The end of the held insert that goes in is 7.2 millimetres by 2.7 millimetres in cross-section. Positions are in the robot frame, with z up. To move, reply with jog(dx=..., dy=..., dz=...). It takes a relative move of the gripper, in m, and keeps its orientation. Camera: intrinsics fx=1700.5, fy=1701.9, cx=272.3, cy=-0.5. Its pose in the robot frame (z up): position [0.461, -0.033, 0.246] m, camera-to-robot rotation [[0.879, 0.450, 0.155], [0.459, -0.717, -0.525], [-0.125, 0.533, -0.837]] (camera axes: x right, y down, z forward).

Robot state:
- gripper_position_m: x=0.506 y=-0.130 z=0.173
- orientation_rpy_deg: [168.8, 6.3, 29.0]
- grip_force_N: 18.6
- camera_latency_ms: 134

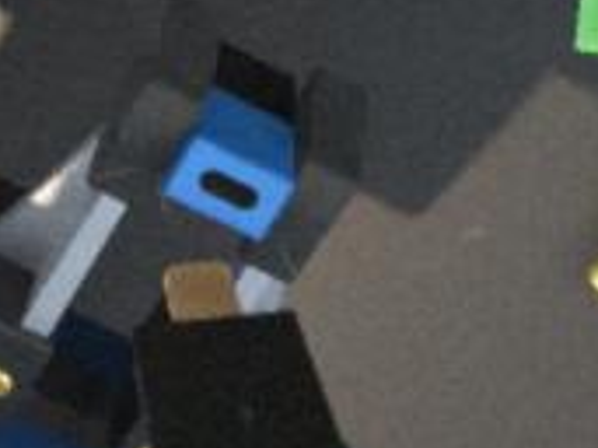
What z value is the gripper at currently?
0.173
